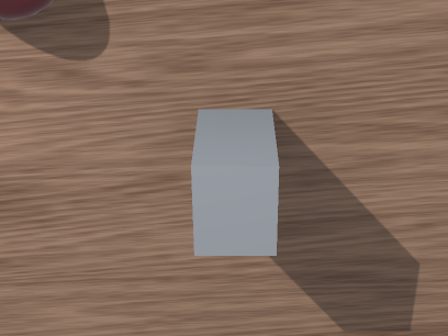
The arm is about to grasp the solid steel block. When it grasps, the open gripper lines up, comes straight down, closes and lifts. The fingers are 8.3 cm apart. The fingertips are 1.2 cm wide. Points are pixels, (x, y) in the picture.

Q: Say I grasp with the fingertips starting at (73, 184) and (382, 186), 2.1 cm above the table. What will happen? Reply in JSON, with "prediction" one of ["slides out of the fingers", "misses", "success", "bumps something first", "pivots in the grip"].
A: {"prediction": "success"}
